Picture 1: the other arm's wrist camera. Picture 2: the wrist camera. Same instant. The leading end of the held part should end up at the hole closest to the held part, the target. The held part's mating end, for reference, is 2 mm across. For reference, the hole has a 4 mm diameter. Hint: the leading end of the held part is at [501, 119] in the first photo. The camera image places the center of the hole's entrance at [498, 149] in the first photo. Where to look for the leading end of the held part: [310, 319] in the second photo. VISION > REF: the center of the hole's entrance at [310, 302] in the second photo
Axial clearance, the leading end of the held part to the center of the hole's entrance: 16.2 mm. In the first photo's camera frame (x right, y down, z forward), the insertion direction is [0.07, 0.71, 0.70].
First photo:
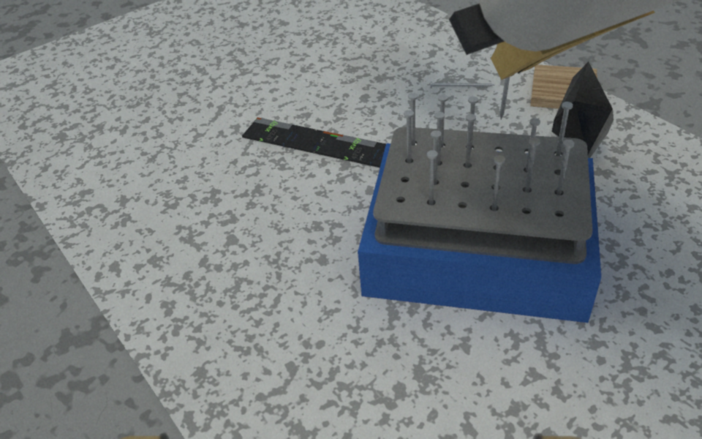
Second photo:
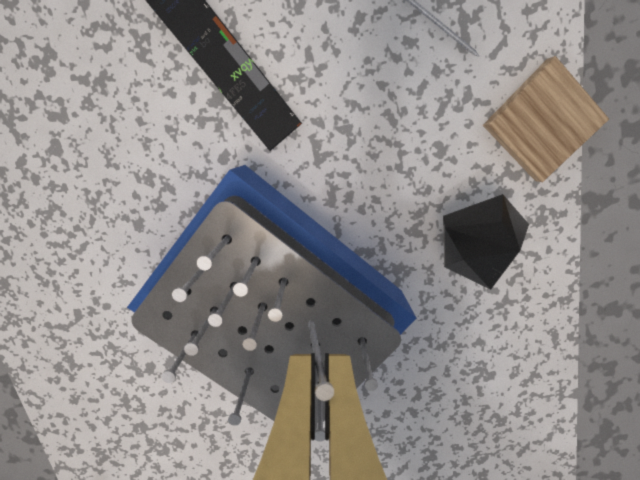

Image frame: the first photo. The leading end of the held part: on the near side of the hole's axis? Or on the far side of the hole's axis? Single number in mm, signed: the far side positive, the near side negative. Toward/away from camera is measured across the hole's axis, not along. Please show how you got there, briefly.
The first photo: tip at [501, 119], hole at [498, 149]
The second photo: tip at [310, 319], hole at [310, 302]
Let g be the gap along the axis, d the offset away from the first photo's camera, and s the offset to the right in the first photo
s ≈ -0.5 mm
In the first photo it looks 13.3 mm out along the axis: 0.79 g + 0.62 d = 13.3
In the second photo it looks 5.9 mm out along the axis: 0.43 g - 0.72 d + 0.54 s = 5.9
Solving: g = 16.0 mm, d = 1.0 mm
=> 1.0
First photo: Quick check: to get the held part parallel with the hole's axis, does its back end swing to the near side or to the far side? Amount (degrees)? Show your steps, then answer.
Tip at [501, 119]
20 mm back along its center line: [507, 79]
If it were straight, that would be at [505, 81]
The difference has a component of 3.1 px to the far side
At about 1.28 px/mm, that's 3.1 / 1.28 = 2.4 mm
Its back end leans asin(2.4 / 20) = 7° that way, so its tip points to the near side
=> 7° to the near side
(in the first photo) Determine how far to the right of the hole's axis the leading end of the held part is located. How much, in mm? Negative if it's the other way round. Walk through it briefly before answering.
Tip at [501, 119], hole at [498, 149]
Gap along the axis ≈ 16.2 mm
Pushed straight in, it lands at [498, 147]
Its miss has a component of 1.1 px left
Scale that way ≈ 2.18 px/mm
Offset = 1.1 / 2.18 = 0.5 mm
=> -0.5
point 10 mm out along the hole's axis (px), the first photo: [500, 132]
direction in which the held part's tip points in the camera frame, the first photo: [0.00, 0.79, 0.62]
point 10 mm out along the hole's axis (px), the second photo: [310, 314]
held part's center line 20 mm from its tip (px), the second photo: [316, 348]
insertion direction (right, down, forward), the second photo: [0.00, -0.27, 0.96]
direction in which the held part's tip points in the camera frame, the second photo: [-0.11, -0.20, 0.97]
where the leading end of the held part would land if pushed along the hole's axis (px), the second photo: [311, 300]
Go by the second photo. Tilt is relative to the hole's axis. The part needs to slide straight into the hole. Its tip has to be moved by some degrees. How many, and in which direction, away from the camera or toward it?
4 degrees, toward the camera.
